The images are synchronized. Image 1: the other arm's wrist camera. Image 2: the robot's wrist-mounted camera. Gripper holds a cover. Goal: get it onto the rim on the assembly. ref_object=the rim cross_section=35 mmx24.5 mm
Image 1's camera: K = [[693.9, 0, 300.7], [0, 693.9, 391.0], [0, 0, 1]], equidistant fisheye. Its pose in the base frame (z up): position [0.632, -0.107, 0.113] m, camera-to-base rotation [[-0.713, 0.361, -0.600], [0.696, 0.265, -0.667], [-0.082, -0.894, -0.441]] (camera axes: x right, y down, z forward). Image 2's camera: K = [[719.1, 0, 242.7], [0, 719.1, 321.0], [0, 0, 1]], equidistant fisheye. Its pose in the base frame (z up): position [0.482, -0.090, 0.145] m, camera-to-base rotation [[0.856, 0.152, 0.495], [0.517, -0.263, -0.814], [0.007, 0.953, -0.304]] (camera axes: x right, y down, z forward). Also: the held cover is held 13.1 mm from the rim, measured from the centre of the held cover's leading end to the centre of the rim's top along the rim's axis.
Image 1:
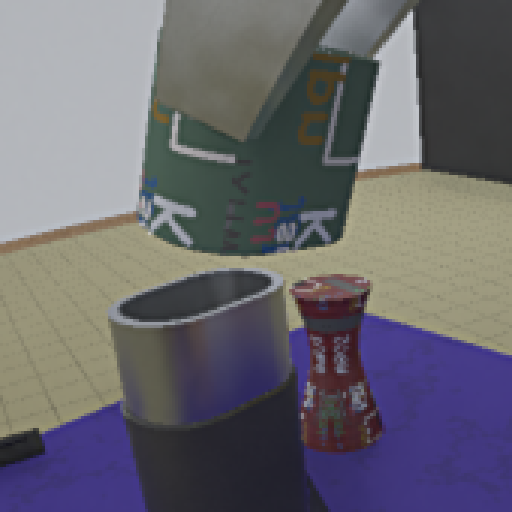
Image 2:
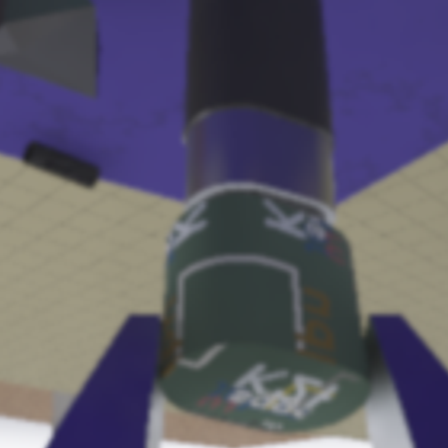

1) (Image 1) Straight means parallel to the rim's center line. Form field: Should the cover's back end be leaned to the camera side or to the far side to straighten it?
The back end should be leaned 7° to the far side.
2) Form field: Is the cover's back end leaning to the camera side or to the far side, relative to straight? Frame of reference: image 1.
The back end leans 7° to the camera side.
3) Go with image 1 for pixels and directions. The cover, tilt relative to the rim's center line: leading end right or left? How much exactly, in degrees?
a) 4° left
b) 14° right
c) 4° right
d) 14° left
d
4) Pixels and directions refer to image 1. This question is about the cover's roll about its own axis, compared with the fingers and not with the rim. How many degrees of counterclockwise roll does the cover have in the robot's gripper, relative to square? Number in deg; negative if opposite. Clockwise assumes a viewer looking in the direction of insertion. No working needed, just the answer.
-30
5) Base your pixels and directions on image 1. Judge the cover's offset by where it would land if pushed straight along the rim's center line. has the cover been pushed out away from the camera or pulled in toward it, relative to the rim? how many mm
pulled in toward the camera, 3.6 mm
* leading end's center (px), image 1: (243, 223)
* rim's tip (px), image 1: (196, 293)
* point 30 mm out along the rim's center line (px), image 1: (176, 136)
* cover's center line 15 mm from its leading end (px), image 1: (256, 142)
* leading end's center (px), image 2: (260, 250)
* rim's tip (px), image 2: (261, 216)
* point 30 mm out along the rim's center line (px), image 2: (263, 344)
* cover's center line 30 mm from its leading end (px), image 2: (266, 379)
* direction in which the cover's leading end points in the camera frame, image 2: [-0.02, -0.83, 0.55]
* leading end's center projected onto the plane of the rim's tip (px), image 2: (259, 194)
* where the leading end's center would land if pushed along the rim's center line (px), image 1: (250, 292)
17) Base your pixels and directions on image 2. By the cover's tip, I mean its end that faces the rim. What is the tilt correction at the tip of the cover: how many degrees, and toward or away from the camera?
16° toward the camera
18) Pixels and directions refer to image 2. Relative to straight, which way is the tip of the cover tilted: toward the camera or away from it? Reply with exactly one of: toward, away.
away
